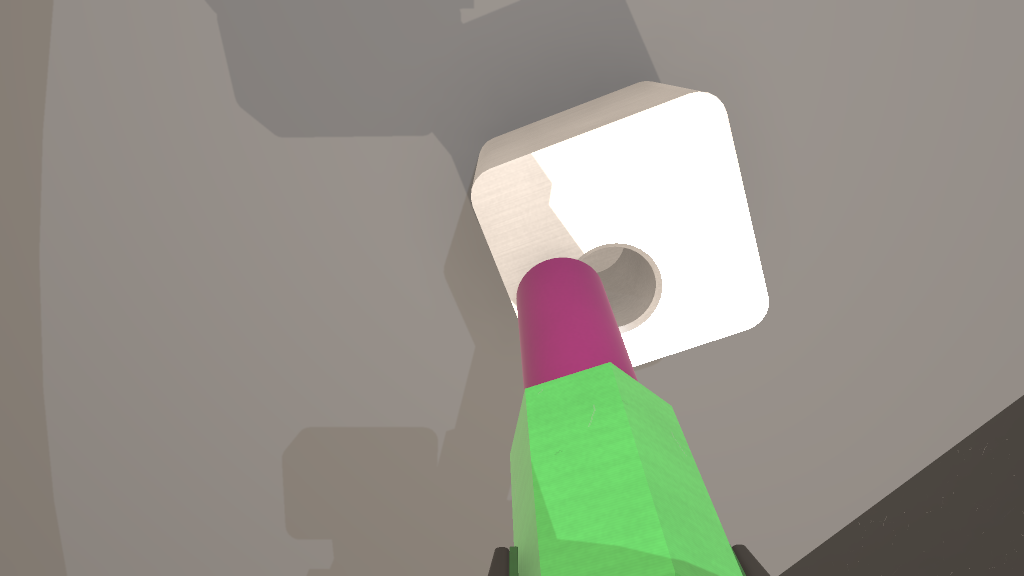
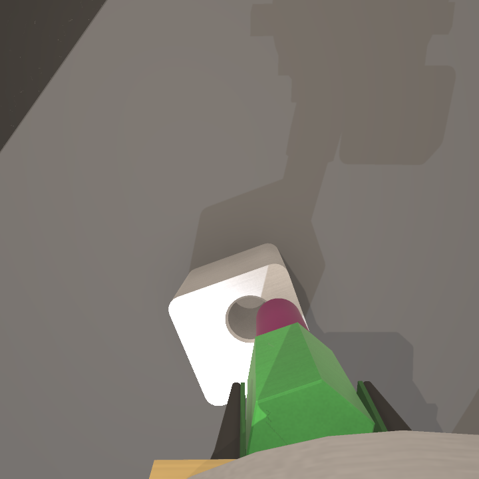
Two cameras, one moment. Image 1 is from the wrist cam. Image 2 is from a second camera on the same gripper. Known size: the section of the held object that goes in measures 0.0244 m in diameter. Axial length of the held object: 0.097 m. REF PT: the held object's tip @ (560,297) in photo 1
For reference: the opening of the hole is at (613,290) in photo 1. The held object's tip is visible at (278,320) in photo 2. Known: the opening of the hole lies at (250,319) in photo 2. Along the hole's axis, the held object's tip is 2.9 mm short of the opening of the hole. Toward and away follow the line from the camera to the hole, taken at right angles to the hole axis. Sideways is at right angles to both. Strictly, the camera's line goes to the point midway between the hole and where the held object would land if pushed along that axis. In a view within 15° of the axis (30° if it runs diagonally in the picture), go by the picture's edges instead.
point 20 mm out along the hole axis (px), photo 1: (627,320)
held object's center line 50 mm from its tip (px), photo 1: (586,417)
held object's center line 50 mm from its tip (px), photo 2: (288,360)
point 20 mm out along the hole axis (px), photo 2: (250,336)
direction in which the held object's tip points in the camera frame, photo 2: [0.04, -0.06, 1.00]
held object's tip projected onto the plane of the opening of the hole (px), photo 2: (278,318)
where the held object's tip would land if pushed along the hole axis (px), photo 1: (559,293)

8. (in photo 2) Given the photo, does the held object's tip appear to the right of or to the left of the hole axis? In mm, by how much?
right, 15.1 mm

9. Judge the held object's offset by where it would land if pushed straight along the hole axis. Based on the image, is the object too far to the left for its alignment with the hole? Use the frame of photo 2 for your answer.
No

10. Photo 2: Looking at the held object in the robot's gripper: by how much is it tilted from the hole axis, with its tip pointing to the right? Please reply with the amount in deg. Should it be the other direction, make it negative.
0

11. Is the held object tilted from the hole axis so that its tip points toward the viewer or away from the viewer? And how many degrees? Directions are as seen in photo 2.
away, 7 deg

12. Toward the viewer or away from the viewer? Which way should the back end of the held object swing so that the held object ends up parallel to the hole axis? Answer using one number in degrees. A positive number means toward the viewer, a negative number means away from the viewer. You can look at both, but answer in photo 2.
-7
